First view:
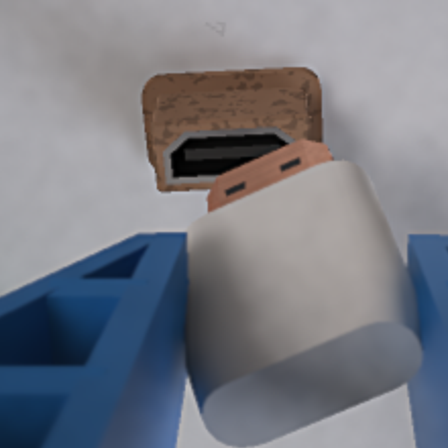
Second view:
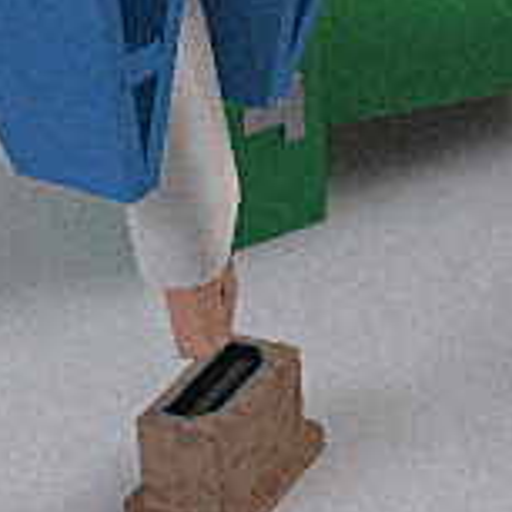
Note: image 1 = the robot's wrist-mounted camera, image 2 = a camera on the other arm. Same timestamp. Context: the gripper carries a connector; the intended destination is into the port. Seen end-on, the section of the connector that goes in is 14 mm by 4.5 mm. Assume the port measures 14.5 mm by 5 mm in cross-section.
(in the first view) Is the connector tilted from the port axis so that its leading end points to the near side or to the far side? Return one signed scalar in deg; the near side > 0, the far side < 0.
5
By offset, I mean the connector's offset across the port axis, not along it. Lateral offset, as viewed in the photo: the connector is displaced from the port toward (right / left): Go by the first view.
Right
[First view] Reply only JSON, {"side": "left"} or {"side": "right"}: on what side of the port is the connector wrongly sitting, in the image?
{"side": "right"}
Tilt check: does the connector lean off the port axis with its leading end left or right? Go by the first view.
left
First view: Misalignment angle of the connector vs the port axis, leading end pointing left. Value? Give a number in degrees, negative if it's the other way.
5
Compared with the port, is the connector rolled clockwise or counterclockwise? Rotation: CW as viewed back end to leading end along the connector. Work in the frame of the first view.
counterclockwise
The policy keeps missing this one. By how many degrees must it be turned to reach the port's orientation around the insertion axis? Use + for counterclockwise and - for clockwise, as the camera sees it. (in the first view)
-22°
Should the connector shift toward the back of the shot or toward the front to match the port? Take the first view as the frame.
Toward the back
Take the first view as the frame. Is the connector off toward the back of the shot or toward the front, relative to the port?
Toward the front
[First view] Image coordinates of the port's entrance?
x=232, y=155
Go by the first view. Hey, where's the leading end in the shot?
x=267, y=173
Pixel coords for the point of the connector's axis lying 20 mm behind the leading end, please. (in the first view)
x=291, y=285
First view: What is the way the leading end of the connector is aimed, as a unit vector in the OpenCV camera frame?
[-0.13, -0.48, 0.87]
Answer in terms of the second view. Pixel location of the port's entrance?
x=219, y=381
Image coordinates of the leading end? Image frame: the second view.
x=210, y=318
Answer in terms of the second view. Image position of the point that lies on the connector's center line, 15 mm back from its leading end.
x=180, y=178
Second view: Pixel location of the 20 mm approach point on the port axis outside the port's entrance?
x=205, y=197
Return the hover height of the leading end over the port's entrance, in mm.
9.5
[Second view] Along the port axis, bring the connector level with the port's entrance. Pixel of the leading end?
x=217, y=404
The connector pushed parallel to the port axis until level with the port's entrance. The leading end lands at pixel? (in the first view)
x=265, y=139
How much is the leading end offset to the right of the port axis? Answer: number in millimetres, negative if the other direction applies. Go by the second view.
-0.4
